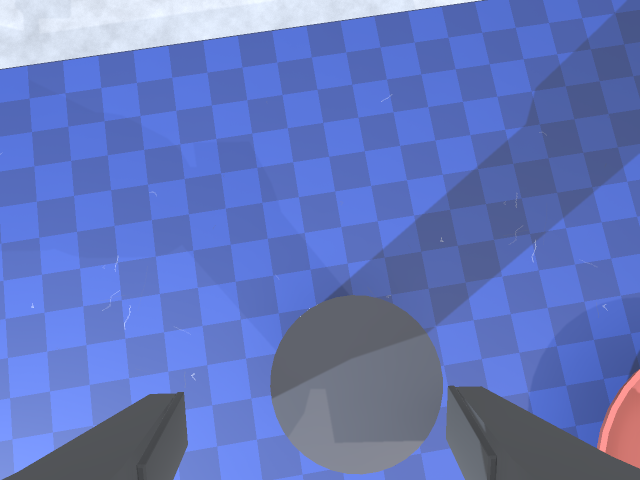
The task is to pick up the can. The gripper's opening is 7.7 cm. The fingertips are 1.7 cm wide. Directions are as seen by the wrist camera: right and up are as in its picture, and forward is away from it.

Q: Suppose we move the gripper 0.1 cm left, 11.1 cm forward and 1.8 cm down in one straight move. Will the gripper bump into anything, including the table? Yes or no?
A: Yes

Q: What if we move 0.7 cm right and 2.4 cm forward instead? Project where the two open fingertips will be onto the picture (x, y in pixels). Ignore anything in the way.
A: [227, 391] and [448, 386]

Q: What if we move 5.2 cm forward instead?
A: [223, 369] and [411, 365]

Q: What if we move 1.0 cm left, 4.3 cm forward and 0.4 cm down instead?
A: [191, 386] and [389, 382]

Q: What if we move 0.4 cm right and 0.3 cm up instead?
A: [199, 409] and [459, 402]

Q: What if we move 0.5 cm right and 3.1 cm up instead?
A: [203, 314] and [462, 309]
